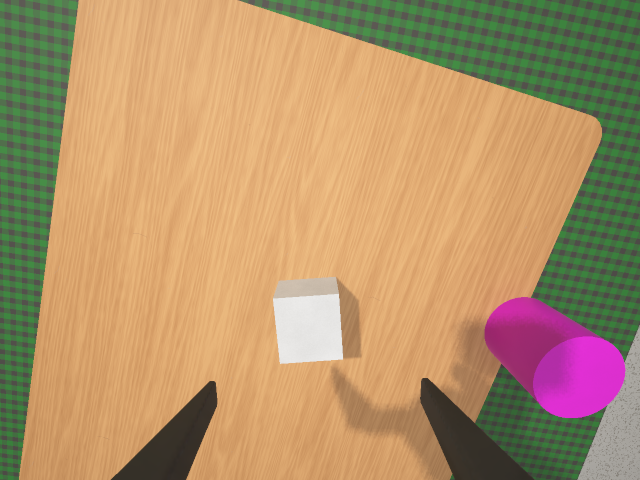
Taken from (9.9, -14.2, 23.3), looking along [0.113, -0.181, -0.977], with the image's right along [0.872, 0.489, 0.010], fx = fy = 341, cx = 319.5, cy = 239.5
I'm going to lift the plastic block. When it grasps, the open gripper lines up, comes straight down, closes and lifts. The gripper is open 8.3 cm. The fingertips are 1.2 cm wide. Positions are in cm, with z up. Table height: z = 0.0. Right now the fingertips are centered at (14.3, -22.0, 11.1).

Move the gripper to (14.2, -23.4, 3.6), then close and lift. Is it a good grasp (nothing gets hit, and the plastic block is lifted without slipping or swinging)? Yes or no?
No
